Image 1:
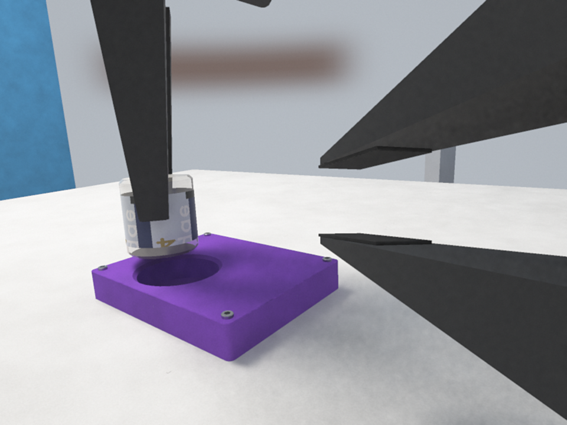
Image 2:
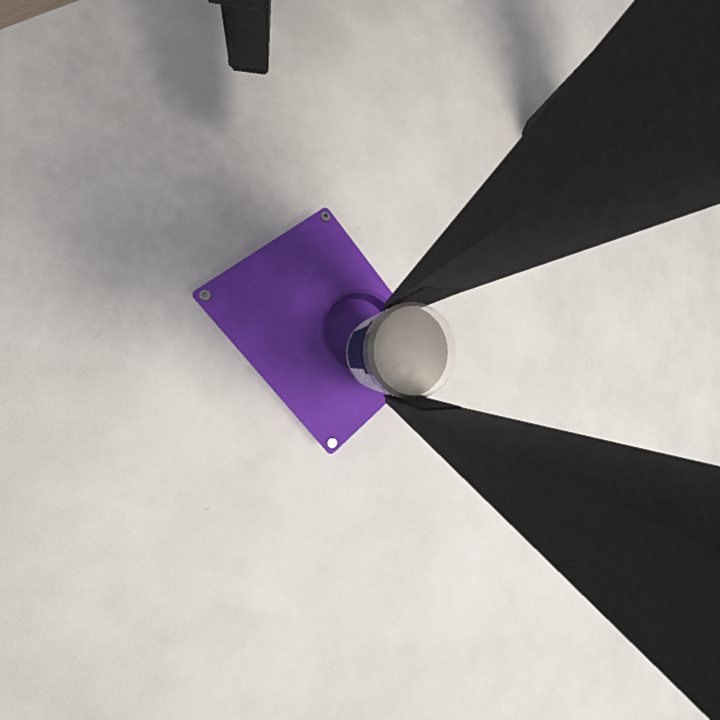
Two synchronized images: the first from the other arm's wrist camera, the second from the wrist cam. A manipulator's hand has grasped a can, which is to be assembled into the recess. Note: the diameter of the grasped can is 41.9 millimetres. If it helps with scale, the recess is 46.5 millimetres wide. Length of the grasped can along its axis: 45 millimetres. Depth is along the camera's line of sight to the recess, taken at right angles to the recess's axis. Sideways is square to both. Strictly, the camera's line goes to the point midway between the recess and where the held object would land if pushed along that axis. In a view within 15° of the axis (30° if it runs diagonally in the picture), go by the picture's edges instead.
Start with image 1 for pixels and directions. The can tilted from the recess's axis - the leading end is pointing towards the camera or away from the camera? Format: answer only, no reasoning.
Towards

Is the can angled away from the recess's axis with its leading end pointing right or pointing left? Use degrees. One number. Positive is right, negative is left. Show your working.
Leading end at [163, 250]
10 mm back along its center line: [162, 234]
If it were straight, that would be at [162, 234]
The difference has a component of 0.1 px right
At about 1.73 px/mm, that's 0.1 / 1.73 = 0.1 mm
Its tail end leans asin(0.1 / 10) = 1° that way, so its leading end points left
Answer: -1

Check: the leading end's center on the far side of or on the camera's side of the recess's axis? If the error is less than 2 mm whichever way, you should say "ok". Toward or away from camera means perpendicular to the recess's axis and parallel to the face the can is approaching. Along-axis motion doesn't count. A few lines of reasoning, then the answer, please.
Image 1: leading end at [163, 250], recess at [178, 268]
Image 2: leading end at [380, 353], recess at [362, 329]
Let g be the gap along the axis, d the offset away from image 1's camera, and s the offset to the right in image 1
s ≈ -7.1 mm
In image 1 it looks 12.2 mm out along the axis: 0.94 g + 0.34 d + 0.01 s = 12.2
In image 2 it looks 17.2 mm across the axis (down is positive): 0.88 d - 0.48 s = 17.2
Solving: g = 7.4 mm, d = 15.7 mm
Answer: Far side
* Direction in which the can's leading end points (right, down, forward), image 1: [0.05, 0.98, 0.16]
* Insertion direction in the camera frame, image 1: [0.04, 0.97, 0.23]
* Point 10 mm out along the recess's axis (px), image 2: [367, 326]
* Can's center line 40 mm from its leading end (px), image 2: [411, 351]
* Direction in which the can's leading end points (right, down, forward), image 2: [-0.26, 0.00, 0.97]
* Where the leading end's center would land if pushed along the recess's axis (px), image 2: [376, 354]
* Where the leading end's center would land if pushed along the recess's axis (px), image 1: [165, 261]

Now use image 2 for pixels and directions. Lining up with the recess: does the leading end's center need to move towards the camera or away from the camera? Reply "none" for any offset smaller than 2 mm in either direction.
none

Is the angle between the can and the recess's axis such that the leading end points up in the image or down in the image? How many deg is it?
Up, 3°

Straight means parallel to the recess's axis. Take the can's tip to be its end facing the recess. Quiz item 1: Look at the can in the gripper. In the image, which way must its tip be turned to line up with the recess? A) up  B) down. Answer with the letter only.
B
